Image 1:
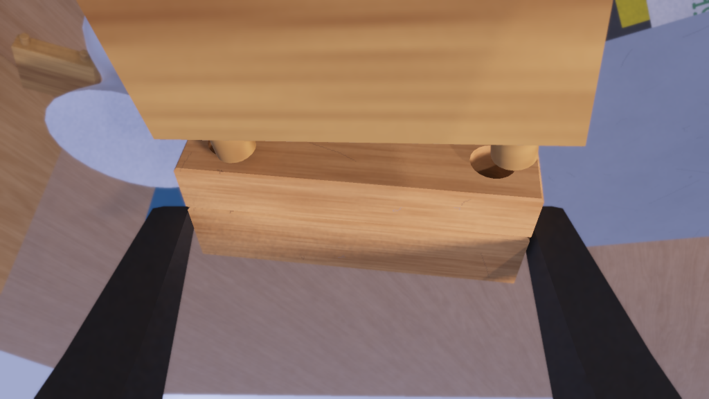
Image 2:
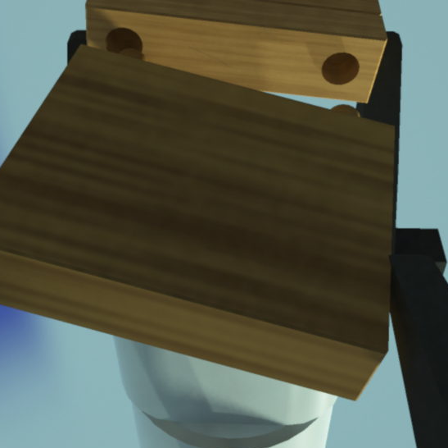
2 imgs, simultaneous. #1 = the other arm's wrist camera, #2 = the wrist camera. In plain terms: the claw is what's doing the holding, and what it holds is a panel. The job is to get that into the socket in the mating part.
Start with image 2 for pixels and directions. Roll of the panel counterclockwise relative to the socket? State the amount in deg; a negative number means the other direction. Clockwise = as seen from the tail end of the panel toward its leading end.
-4
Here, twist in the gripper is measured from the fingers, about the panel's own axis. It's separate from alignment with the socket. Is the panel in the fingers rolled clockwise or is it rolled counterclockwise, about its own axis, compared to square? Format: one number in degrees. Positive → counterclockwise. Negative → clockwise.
-8
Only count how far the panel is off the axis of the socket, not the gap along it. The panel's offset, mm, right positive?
1 mm
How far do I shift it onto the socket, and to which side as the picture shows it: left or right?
1 mm to the left
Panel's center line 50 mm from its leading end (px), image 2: (182, 264)
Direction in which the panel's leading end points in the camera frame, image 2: [0.20, -0.70, 0.69]
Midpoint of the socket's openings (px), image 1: (359, 151)
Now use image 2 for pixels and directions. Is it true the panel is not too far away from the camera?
No
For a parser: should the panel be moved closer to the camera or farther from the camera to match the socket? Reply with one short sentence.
It should be moved closer to the camera.
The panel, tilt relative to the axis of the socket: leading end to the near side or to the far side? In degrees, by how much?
Far side, 1 degree
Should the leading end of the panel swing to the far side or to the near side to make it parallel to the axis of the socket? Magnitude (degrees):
Near side, 1 degree
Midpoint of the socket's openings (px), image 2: (232, 56)
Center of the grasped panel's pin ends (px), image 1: (367, 154)
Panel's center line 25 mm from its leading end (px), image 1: (339, 10)
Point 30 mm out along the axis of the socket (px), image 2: (227, 149)
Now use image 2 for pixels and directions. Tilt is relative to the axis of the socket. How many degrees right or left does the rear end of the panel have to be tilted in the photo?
9° right.
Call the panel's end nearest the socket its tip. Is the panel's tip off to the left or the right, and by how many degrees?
The right, 9°
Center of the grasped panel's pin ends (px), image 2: (238, 89)
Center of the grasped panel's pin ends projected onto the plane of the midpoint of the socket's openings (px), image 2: (238, 77)
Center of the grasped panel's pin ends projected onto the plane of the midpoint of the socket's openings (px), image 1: (367, 172)
